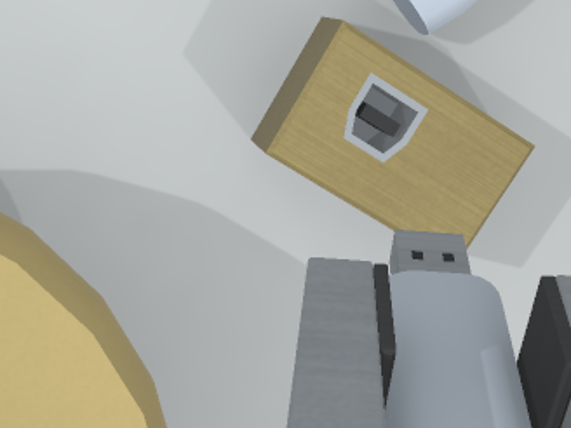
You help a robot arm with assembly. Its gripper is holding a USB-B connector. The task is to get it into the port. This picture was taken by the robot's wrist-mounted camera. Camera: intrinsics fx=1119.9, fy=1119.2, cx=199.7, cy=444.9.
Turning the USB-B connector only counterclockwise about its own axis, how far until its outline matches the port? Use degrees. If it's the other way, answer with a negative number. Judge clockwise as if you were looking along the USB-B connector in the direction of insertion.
-28.5

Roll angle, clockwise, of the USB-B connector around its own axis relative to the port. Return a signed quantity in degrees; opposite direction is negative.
-28.5

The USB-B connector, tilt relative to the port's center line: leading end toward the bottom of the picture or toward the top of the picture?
up

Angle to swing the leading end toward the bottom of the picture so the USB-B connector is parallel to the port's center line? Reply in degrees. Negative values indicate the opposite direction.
18.3

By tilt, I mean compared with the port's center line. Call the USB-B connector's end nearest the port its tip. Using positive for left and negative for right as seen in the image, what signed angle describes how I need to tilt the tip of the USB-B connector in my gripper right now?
9.6°

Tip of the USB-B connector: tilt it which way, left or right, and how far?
9.6° to the left

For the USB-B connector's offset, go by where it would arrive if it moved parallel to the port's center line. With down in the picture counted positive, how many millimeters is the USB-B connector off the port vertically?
10.5 mm

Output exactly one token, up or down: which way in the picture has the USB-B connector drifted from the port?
down

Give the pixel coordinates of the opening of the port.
[381, 121]

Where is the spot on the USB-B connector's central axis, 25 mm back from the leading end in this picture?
[442, 386]

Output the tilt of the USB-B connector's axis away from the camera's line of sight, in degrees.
32.1°

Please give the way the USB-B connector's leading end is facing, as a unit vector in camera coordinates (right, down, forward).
[0.07, -0.66, 0.75]

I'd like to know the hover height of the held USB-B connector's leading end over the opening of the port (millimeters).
45.1 mm

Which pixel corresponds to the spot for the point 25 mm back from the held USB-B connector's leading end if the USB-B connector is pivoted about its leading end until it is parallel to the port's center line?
[495, 315]

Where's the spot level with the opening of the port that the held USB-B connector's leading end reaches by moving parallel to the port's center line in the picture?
[341, 190]
